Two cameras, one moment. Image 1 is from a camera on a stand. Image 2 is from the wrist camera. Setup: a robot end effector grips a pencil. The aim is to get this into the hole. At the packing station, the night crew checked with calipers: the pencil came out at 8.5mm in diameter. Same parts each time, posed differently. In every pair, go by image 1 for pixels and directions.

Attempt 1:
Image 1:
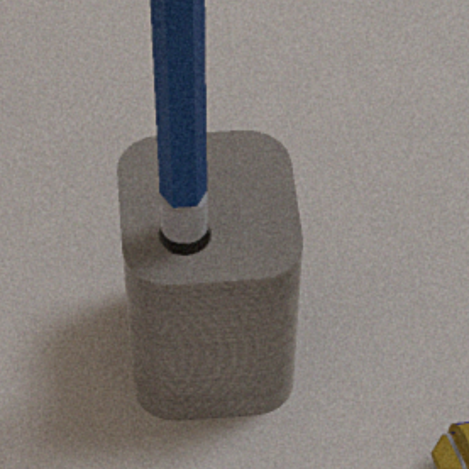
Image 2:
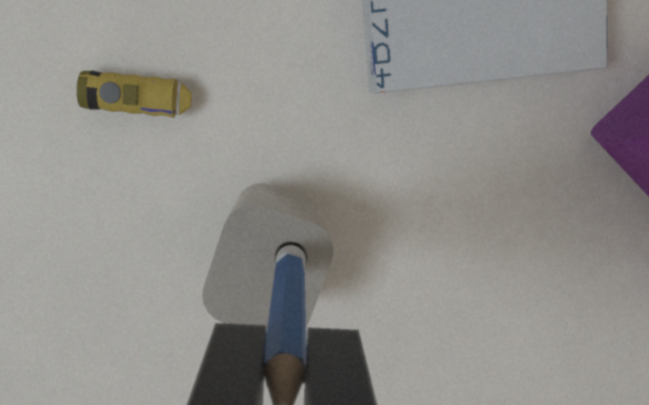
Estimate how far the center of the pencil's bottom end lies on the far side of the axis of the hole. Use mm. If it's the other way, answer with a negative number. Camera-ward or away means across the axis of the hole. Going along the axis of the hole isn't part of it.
+0.2
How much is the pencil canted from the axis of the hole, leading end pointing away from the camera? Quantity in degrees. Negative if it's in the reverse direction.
0
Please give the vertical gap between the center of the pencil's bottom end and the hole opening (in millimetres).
1.2 mm

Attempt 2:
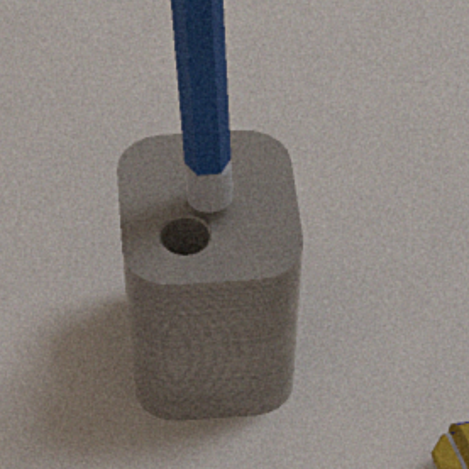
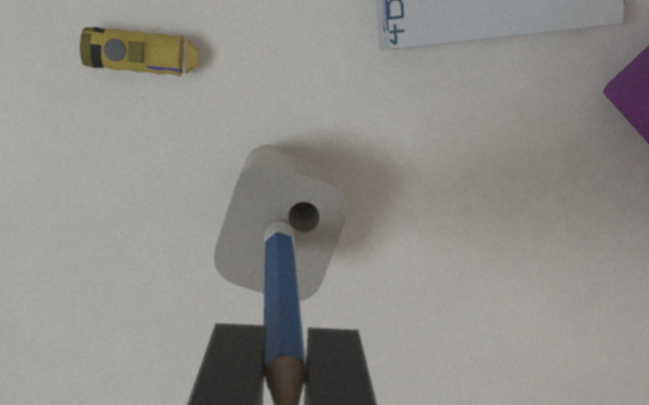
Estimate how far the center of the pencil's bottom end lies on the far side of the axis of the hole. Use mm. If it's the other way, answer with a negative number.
+7.1
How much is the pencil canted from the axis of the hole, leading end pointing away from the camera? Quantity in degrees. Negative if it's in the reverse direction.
-2
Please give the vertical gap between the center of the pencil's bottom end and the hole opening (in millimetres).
1.6 mm
